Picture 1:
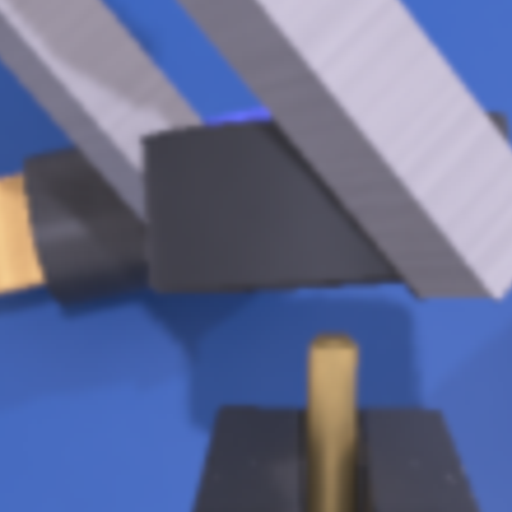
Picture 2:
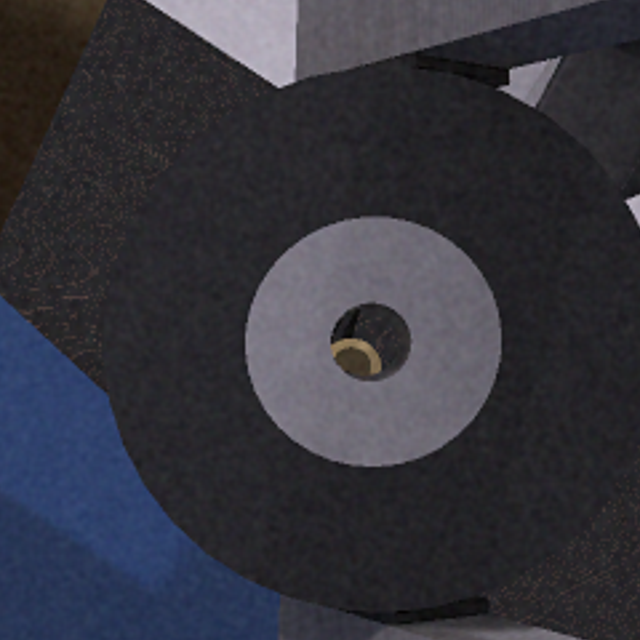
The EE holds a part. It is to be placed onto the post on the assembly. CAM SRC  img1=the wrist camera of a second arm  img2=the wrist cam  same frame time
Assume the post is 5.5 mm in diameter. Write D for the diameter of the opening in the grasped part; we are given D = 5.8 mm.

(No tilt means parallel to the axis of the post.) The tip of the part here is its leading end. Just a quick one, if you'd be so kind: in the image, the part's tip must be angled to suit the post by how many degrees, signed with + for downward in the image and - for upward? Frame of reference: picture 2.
+9°
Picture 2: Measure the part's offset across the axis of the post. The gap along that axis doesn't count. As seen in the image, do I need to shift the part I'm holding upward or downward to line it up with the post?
downward
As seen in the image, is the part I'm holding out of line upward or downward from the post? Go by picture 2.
upward
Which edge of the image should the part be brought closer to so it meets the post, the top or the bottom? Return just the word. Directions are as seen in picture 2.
bottom
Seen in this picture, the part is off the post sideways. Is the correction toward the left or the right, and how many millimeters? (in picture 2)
Toward the left, 1.0 mm
